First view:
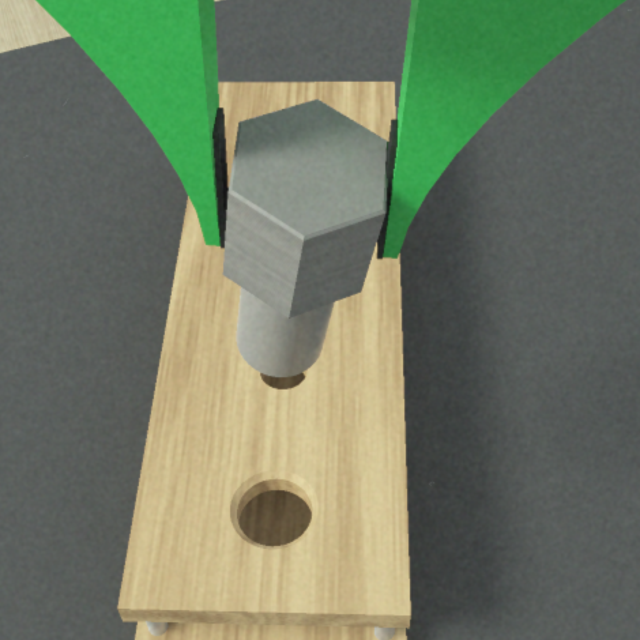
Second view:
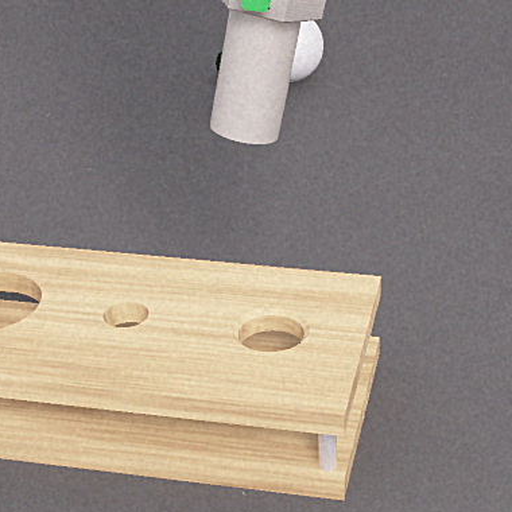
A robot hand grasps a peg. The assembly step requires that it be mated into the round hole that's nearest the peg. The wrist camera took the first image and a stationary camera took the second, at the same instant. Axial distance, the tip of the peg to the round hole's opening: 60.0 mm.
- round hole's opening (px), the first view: (274, 508)
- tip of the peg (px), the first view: (280, 337)
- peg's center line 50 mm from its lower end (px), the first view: (305, 196)
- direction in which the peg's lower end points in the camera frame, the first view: [-0.11, 0.49, 0.87]
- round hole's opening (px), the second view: (271, 329)
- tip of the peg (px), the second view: (244, 130)
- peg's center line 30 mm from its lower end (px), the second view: (265, 19)
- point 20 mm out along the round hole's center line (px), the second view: (268, 270)
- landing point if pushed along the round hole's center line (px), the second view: (252, 318)
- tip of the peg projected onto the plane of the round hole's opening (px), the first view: (293, 486)

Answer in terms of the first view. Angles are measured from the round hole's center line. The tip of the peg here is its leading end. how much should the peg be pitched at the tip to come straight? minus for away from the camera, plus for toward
+12°

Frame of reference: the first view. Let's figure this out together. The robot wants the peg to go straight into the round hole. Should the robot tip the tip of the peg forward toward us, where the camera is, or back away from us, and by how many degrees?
Forward toward us, 12 degrees.

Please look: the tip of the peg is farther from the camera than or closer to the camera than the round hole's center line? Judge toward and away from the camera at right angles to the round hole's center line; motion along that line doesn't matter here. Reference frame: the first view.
farther

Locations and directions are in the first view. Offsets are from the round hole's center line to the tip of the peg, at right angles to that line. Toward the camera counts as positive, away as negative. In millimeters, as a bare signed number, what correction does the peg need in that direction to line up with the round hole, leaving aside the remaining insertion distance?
6

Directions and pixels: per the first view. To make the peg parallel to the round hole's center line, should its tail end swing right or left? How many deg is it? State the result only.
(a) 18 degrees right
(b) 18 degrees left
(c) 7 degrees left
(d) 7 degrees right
c

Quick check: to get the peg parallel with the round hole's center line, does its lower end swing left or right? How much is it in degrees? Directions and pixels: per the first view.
right, 7 degrees

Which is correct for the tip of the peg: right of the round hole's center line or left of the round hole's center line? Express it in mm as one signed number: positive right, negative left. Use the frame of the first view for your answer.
+5

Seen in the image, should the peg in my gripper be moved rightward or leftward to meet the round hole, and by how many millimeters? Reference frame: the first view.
Leftward, 5 mm
